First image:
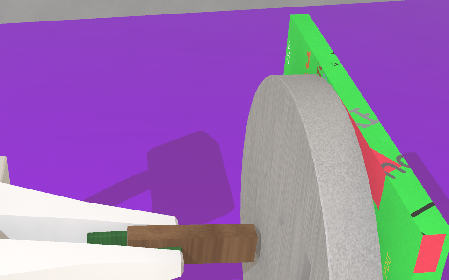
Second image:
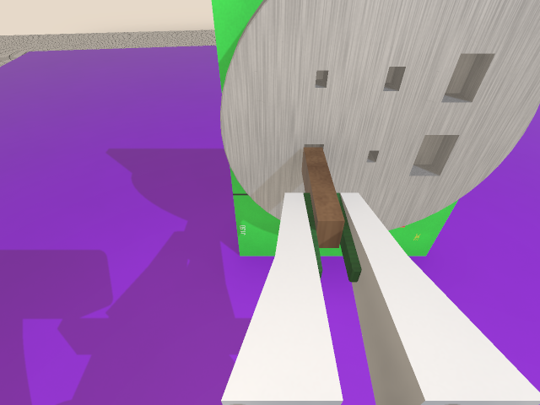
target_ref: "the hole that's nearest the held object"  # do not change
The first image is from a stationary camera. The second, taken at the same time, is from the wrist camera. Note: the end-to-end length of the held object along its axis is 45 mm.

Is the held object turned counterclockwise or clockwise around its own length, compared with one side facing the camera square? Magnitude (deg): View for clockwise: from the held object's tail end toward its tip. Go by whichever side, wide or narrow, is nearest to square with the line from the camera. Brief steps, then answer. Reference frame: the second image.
Across its tip, its midline runs from x=302, y=159 to x=320, y=159
Square to the camera, that would run from x=302, y=161 to x=320, y=157
So it's rolled about 16° clockwise
=> clockwise, 16°
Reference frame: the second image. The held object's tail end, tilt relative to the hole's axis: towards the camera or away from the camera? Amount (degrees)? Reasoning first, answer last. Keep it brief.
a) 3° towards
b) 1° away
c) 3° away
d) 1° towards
If it were straight, the held object would be seen about 34° from end-on
It's seen about 31° from end-on
Its tail end leans 34 - 31 = 3° towards the camera, so its tip points away from the camera
=> a
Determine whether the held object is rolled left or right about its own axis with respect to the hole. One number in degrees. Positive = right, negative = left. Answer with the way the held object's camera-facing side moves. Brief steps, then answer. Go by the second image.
Across its tip, its midline runs from x=302, y=159 to x=320, y=159
Matched to the hole, that would run from x=302, y=159 to x=320, y=159
So it's rolled about 0°
=> 0
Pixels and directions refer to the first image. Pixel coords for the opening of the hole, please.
x=258, y=242
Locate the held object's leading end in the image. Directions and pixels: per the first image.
x=253, y=242
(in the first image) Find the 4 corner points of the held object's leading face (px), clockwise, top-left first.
x=253, y=223, x=257, y=237, x=253, y=262, x=250, y=248
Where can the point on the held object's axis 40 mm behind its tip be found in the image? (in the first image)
x=141, y=245
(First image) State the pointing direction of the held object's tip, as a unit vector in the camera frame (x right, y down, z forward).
[0.98, 0.01, 0.18]
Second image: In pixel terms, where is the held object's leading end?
x=311, y=159
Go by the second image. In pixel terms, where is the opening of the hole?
x=312, y=156
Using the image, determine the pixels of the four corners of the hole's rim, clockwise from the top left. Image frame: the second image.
x=304, y=144, x=324, y=144, x=320, y=168, x=302, y=168
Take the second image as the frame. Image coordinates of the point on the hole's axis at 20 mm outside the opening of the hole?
x=318, y=185
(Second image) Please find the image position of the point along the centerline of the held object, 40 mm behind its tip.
x=326, y=223
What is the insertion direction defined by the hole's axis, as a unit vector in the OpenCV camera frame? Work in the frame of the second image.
[0.00, -0.66, 0.75]
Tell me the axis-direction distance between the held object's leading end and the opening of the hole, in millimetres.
1.4 mm
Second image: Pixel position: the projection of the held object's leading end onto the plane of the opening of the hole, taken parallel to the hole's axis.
x=311, y=157
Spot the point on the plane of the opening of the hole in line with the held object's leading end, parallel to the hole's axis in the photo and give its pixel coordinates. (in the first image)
x=257, y=242
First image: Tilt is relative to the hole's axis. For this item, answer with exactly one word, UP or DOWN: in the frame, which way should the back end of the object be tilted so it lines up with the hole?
DOWN
